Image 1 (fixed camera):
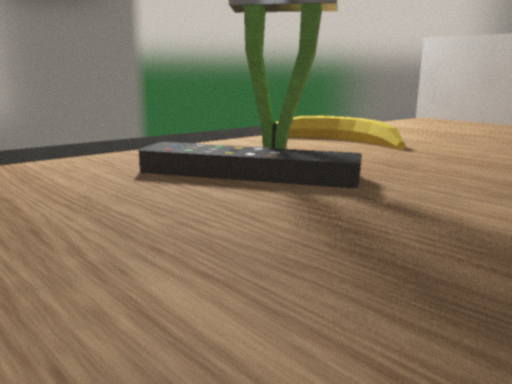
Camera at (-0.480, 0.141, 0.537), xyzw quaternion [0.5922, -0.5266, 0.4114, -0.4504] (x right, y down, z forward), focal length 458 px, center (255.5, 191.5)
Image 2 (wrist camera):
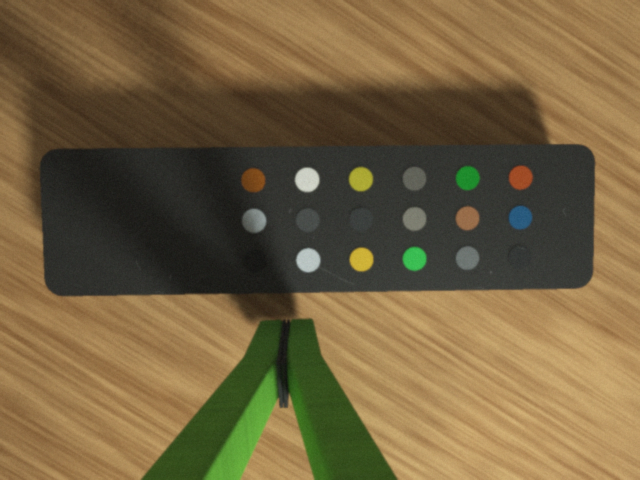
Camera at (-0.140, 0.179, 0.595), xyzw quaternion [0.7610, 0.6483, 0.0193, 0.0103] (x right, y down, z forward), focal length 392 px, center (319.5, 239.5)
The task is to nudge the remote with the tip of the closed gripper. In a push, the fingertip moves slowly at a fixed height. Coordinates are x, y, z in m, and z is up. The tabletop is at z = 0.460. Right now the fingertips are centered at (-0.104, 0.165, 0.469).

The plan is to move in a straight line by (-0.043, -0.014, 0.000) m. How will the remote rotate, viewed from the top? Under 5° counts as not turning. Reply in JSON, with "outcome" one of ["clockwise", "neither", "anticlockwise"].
{"outcome": "clockwise"}

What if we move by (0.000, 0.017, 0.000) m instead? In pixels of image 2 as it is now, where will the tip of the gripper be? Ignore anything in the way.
(340, 329)

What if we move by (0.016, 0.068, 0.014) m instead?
(526, 368)

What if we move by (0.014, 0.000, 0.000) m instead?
(294, 379)
